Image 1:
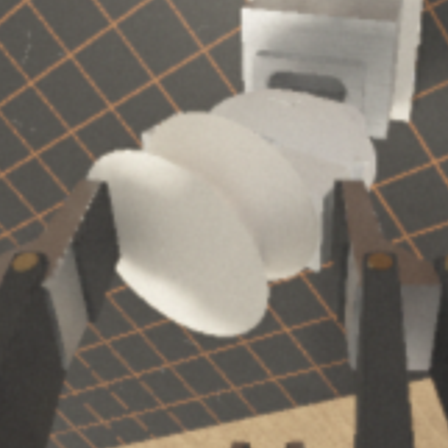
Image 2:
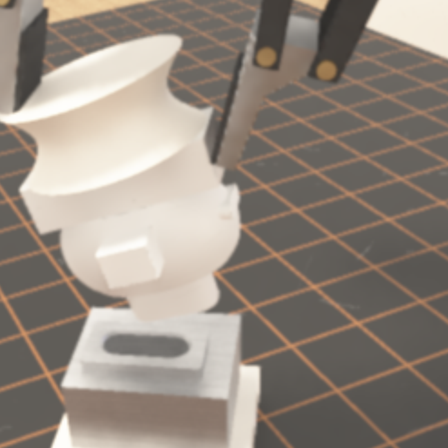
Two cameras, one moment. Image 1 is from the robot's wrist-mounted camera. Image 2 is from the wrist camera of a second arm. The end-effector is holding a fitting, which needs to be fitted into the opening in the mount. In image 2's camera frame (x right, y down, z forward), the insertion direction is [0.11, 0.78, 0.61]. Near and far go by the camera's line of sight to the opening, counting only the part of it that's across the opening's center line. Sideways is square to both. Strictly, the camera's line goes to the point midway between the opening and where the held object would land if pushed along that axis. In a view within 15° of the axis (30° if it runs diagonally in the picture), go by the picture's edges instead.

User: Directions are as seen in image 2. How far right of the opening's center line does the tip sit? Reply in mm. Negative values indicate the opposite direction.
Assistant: 11
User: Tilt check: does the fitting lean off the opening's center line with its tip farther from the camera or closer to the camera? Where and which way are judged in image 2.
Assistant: closer
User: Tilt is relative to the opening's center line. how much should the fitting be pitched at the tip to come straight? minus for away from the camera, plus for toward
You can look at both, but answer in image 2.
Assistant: -4°
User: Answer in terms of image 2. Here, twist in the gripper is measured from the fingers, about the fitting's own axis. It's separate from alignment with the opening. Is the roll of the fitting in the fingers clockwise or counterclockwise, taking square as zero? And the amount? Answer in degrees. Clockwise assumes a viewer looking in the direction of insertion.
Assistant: clockwise, 1 degree
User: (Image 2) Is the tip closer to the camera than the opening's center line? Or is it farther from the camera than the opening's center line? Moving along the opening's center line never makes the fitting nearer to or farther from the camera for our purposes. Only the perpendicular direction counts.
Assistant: closer
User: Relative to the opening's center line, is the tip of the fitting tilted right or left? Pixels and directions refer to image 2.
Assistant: right
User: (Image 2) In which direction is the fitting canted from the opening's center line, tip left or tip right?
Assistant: right
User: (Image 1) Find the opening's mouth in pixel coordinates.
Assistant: [305, 91]
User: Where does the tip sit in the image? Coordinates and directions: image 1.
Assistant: [328, 114]
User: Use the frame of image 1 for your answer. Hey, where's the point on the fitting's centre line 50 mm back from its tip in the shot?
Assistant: [242, 184]
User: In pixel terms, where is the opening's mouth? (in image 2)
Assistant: [145, 343]
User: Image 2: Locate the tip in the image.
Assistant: [177, 307]
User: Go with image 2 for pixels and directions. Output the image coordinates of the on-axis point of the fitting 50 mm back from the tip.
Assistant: [123, 173]
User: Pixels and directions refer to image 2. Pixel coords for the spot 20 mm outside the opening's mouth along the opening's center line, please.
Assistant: [141, 295]
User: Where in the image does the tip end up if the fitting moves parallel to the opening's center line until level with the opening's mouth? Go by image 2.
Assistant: [178, 345]
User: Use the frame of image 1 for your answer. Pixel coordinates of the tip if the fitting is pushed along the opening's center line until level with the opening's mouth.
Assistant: [336, 94]
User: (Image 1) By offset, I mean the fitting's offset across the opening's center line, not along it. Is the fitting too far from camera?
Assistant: No
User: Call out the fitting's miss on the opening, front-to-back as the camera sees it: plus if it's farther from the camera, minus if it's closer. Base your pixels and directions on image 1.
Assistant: -4 mm
